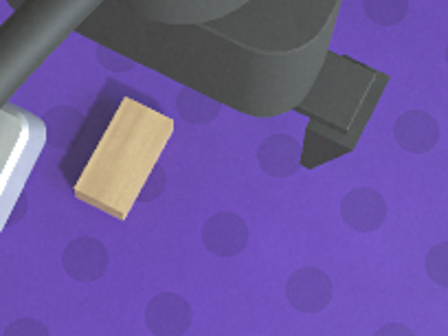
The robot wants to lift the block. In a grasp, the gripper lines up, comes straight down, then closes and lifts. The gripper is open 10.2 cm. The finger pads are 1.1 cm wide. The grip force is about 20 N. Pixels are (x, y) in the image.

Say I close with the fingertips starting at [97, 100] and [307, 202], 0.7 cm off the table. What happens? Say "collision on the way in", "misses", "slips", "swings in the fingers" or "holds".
slips
